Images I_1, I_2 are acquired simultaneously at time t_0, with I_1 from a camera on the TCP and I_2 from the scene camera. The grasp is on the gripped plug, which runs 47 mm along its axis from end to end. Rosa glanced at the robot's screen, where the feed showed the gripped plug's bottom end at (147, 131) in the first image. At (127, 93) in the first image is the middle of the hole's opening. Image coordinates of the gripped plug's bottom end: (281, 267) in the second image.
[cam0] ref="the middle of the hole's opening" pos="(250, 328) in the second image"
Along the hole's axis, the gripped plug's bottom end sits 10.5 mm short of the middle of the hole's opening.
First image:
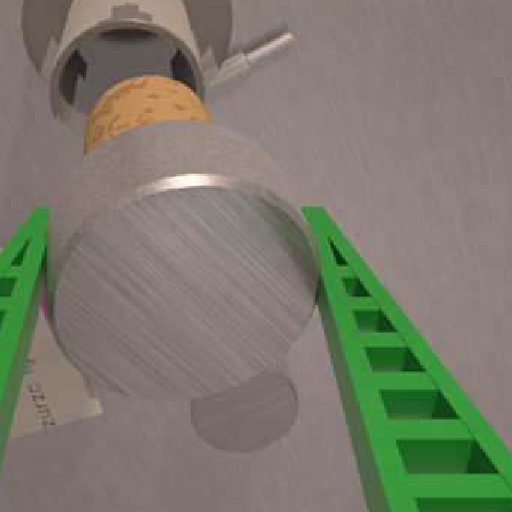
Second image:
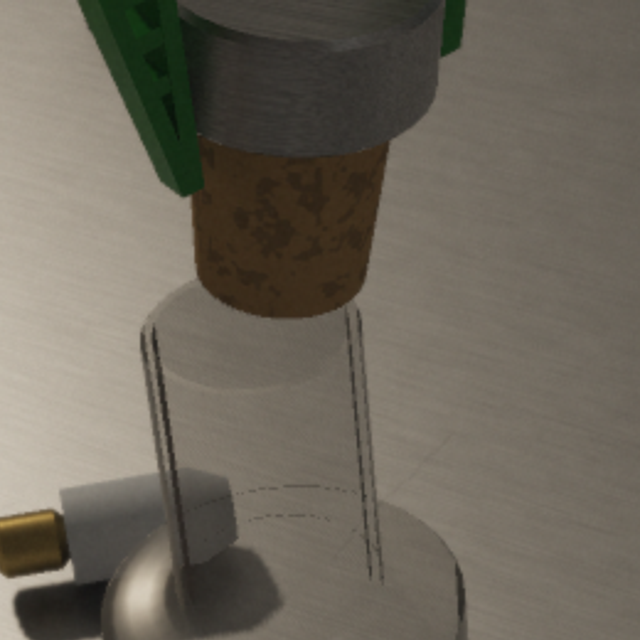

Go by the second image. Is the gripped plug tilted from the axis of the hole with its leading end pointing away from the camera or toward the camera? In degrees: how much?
away, 1 deg

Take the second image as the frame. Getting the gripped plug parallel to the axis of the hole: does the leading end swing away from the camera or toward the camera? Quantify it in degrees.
toward, 1 deg

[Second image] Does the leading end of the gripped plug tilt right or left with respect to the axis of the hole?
left

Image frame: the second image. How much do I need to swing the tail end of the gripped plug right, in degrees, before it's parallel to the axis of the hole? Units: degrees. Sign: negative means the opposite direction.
-7

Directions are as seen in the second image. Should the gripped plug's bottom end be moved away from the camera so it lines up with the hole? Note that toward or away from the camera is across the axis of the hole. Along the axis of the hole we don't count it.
yes

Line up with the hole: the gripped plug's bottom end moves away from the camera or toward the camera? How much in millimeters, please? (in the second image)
away, 1.2 mm

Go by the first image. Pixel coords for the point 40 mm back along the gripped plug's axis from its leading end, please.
(181, 268)

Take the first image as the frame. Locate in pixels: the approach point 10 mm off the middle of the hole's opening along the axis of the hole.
(127, 112)

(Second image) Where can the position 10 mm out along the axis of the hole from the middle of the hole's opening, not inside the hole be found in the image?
(243, 269)

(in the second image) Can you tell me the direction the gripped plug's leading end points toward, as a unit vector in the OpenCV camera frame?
[-0.07, 0.74, 0.67]

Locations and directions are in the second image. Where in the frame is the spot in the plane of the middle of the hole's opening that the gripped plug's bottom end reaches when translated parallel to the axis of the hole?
(287, 329)

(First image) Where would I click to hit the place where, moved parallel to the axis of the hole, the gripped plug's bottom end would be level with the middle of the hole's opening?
(146, 110)

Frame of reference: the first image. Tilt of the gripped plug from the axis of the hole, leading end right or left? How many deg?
left, 5 deg

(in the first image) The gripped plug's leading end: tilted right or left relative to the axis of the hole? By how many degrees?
left, 5 deg
